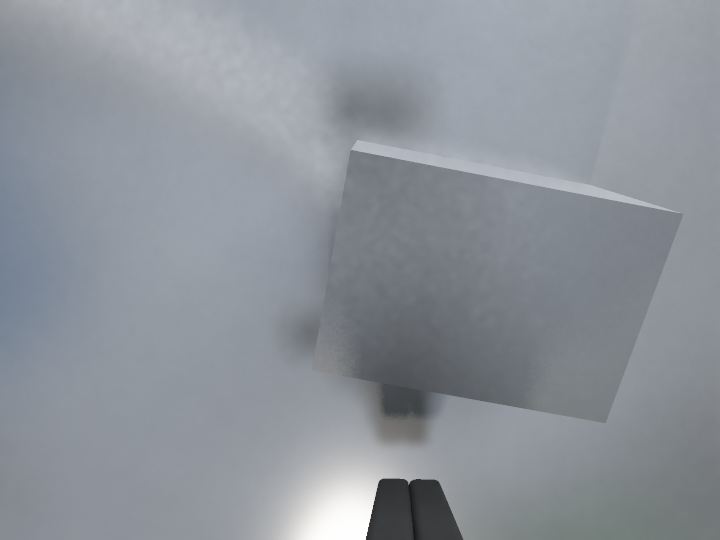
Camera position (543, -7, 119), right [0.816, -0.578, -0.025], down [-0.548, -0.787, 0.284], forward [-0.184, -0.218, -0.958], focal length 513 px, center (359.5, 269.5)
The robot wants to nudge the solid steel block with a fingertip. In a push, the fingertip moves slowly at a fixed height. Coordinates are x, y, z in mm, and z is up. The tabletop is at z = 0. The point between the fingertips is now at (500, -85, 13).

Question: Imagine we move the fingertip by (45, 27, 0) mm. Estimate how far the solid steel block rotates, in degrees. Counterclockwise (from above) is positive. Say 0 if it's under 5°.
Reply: 20
